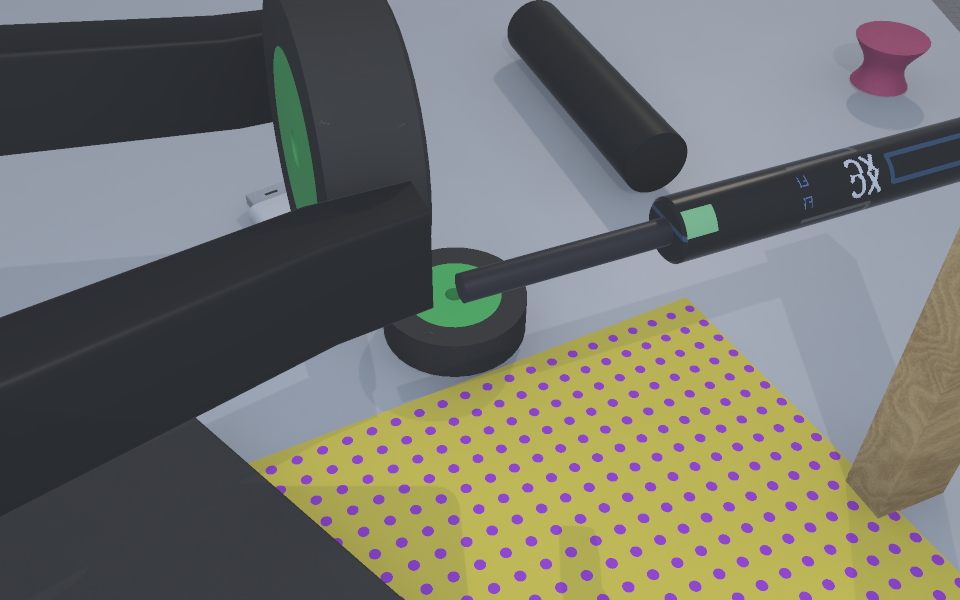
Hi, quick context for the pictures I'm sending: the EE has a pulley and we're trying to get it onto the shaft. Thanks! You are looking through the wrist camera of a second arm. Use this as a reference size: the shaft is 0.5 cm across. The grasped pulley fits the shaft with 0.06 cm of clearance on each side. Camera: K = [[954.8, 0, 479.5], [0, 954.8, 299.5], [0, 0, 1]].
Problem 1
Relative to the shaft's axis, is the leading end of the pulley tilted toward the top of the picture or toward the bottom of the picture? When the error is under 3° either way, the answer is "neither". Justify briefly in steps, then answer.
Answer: Leading end at (387, 134)
10 mm back along its center line: (326, 144)
If it were straight, that would be at (327, 148)
The difference has a component of 4.2 px toward the top of the picture
At about 6.41 px/mm, that's 4.2 / 6.41 = 0.7 mm
Its rear end leans asin(0.7 / 10) = 4° that way, so its leading end points toward the bottom of the picture
Final answer: Down
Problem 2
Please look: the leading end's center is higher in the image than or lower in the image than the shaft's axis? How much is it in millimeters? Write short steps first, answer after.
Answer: Leading end at (387, 134), shaft at (460, 288)
Gap along the axis ≈ 4.4 mm
Pushed straight on, it lands at (413, 129)
Its miss has a component of 166.2 px toward the top of the picture
Scale that way ≈ 6.2 px/mm
Offset = 166.2 / 6.2 = 26.8 mm
Final answer: Higher, 26.8 mm
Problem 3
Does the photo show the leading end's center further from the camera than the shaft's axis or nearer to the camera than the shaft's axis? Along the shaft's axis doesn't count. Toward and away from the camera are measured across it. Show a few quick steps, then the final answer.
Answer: Leading end at (387, 134), shaft at (460, 288)
Gap along the axis ≈ 4.4 mm
Pushed straight on, it lands at (413, 129)
Its miss has a component of 7.1 px further from the camera
Scale that way ≈ 1.71 px/mm
Offset = 7.1 / 1.71 = 4.2 mm
Final answer: Further
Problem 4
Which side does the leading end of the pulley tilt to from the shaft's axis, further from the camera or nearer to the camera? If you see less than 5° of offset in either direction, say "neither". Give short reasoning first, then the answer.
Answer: If it were straight, the pulley would be seen about 76° from end-on
It's seen about 77° from end-on
Its rear end leans 77 - 76 = 1° further from the camera, so its leading end points nearer to the camera
Final answer: neither
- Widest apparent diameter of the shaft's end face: 31 px
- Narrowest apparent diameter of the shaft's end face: 9 px
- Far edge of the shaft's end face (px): (456, 288)
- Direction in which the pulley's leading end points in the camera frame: [0.94, -0.20, 0.28]
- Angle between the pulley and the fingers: 4°
